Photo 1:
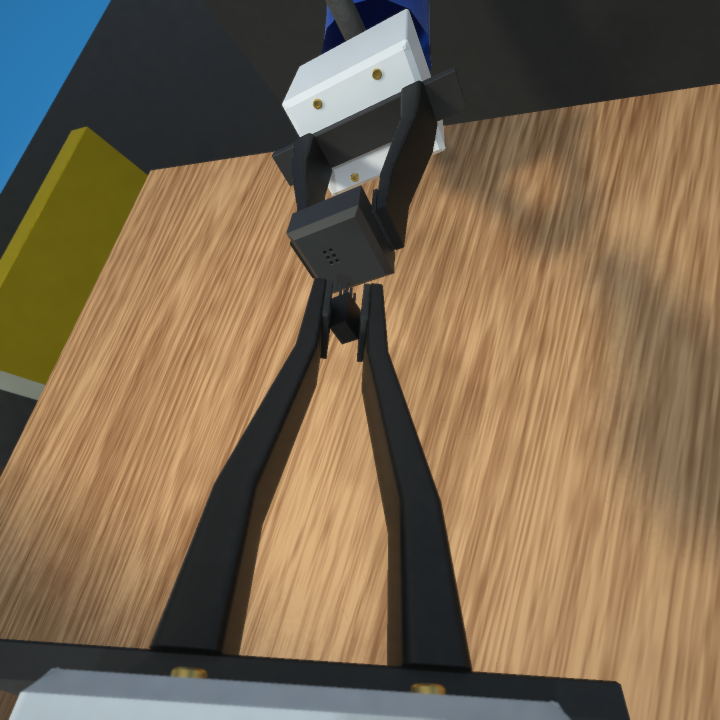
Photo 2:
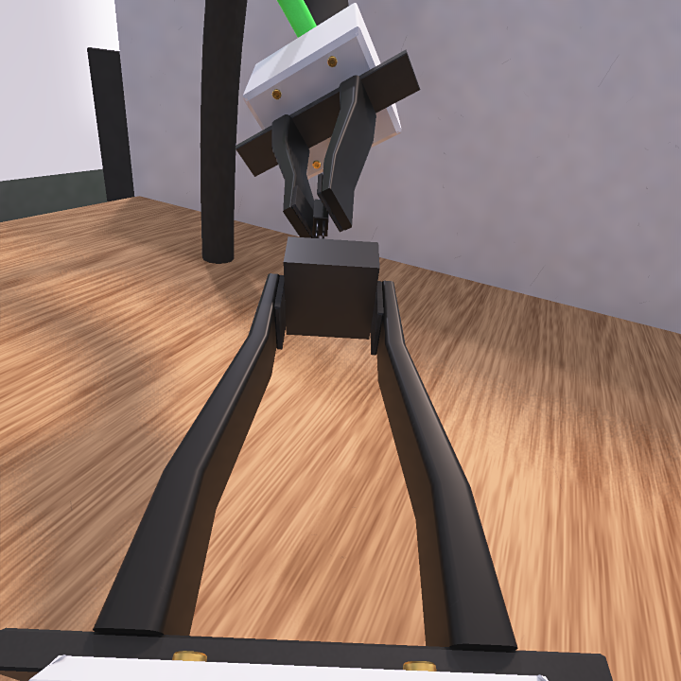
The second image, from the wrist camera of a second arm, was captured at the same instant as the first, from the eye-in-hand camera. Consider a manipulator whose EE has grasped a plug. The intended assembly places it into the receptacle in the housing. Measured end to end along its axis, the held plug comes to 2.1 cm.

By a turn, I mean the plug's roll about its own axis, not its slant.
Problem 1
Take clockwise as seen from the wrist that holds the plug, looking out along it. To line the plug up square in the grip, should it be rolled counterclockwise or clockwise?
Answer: Clockwise
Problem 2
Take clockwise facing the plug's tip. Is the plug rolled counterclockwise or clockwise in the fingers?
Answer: Clockwise
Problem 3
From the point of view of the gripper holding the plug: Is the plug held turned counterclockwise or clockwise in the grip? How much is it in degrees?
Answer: Counterclockwise, 32°
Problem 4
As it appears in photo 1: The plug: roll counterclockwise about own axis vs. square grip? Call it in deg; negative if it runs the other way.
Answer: 32
